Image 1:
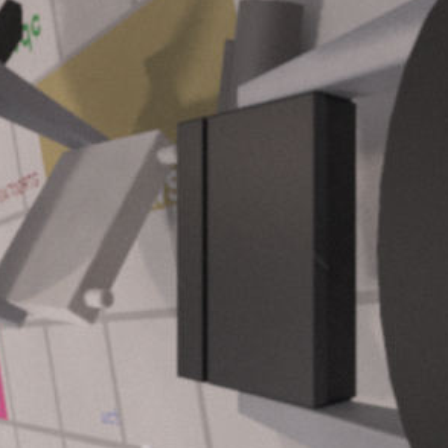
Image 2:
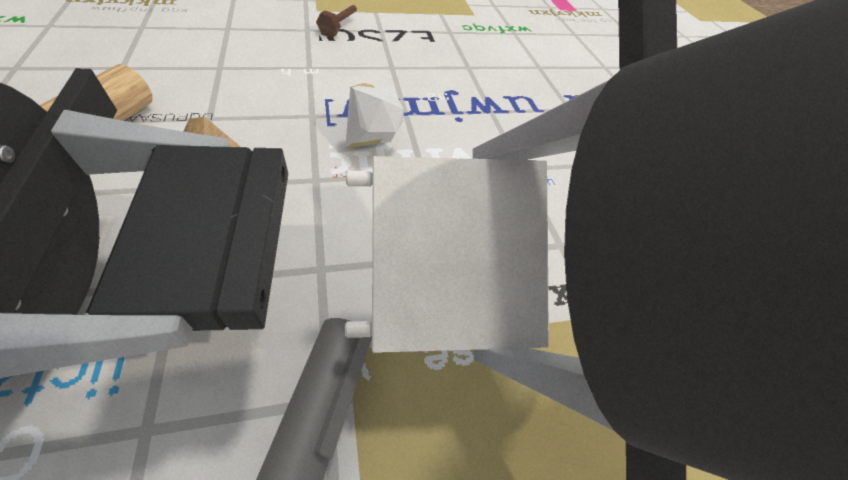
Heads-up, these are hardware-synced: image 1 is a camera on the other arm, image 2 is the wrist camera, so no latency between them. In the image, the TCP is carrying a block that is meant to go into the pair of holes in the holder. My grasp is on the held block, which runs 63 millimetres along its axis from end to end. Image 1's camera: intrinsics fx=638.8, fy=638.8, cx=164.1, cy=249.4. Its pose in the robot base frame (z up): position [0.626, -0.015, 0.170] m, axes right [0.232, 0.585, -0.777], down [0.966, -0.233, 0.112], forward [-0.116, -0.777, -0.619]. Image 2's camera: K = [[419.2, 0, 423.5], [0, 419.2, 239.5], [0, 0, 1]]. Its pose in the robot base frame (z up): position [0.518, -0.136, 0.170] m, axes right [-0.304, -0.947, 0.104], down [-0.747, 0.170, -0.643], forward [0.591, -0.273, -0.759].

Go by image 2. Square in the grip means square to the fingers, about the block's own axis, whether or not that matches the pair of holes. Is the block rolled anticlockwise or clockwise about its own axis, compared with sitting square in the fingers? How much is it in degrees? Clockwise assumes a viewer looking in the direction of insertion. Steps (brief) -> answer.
Across its leading end, its midline runs from [345, 337] to [346, 171]
Square in the fingers, that would run from [345, 337] to [346, 171]
So it's rolled about 0°
Answer: 0 degrees

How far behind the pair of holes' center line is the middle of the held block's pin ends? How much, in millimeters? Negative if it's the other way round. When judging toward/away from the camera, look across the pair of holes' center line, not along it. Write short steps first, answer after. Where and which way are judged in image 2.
Image 2: leading end at [345, 253], pair of holes at [274, 230]
Image 1: leading end at [145, 223], pair of holes at [195, 249]
Let g be the gap along the axis, d the offset away from image 2's camera, and s the offset downward in image 2
s ≈ 6.9 mm
In image 2 it looks 20.5 mm out along the axis: 0.97 g + 0.23 d - 0.01 s = 20.5
In image 1 it looks 13.3 mm out along the axis: 0.67 g - 0.62 d - 0.41 s = 13.3
Solving: g = 21.8 mm, d = -2.5 mm
Answer: -2.5

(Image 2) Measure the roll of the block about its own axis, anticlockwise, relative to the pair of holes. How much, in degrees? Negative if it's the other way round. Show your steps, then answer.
Across its leading end, its midline runs from [345, 337] to [346, 171]
Matched to the pair of holes, that would run from [342, 332] to [348, 189]
So it's rolled about 32° anticlockwise
Answer: 32
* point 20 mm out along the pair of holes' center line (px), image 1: [144, 249]
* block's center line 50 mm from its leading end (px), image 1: [51, 228]
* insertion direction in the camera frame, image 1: [0.63, 0.00, -0.77]
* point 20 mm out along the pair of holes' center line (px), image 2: [340, 231]
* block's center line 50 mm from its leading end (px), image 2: [504, 253]
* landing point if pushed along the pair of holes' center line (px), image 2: [272, 253]
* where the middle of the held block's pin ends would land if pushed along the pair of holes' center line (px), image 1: [201, 220]
